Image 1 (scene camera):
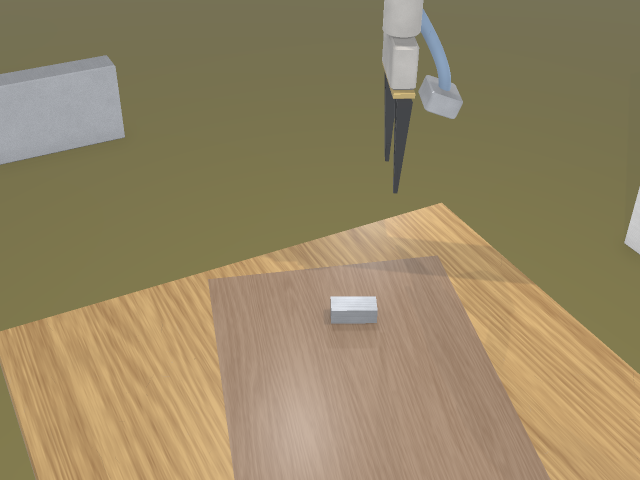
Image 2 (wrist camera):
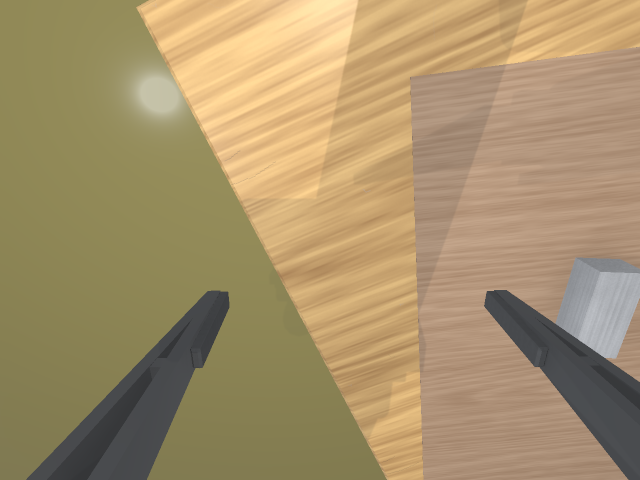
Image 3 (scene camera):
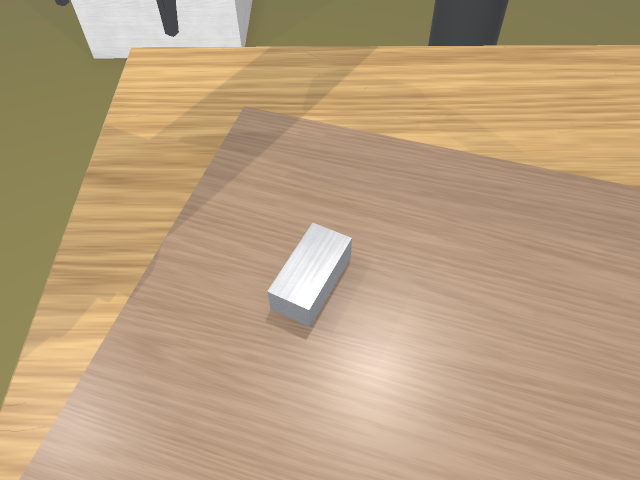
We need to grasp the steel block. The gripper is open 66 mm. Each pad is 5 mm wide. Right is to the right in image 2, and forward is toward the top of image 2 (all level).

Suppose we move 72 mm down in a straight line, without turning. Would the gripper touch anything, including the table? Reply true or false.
false
